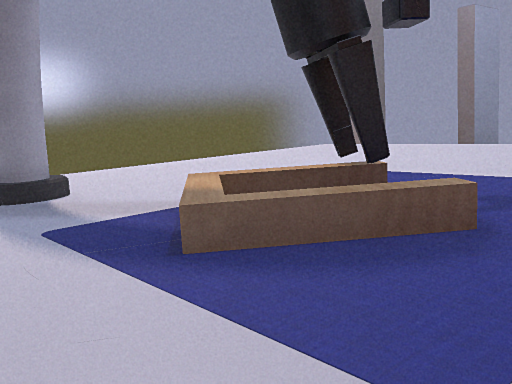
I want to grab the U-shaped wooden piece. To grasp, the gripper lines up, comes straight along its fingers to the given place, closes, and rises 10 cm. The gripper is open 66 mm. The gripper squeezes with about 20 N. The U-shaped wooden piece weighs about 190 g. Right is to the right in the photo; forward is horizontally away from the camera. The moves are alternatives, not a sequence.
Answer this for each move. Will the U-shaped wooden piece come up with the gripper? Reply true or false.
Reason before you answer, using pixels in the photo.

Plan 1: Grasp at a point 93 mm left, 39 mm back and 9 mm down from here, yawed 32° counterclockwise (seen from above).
Open fingertips: (230, 177) and (285, 181)
Their height above the table: 23 mm
Way in: a finger hits the U-shaped wooden piece at (220, 174).
Answer: false

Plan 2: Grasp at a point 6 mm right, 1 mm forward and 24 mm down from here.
Open fingertips: (357, 179) and (385, 189)
Their height above the table: 8 mm
Way in: clear.
The fingers overlap it by 22 mm from their tips.
Width at the pads: 26 mm
Once gripped, the pads press on it head-on.
Weight: about 190 g
Center of mass: (278, 197)
The pads can hold that.
Answer: true

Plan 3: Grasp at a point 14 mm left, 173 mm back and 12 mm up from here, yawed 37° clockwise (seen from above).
Open fingertips: (390, 168) and (418, 154)
Their height above the table: 44 mm
Way in: clear.
Between the pads: nothing. They close 16 mm short of it.
Answer: false

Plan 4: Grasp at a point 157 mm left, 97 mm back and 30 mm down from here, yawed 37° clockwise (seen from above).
Open fingertips: (129, 237) and (191, 216)
Their height above the table: 2 mm
Way in: a finger hits the U-shaped wooden piece at (186, 182).
Answer: false

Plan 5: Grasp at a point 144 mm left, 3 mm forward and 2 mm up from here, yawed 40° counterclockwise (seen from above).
Open fingertips: (172, 164) and (222, 165)
Their height above the table: 34 mm
Way in: clear.
Between the pads: nothing. They close 5 mm short of it.
Answer: false
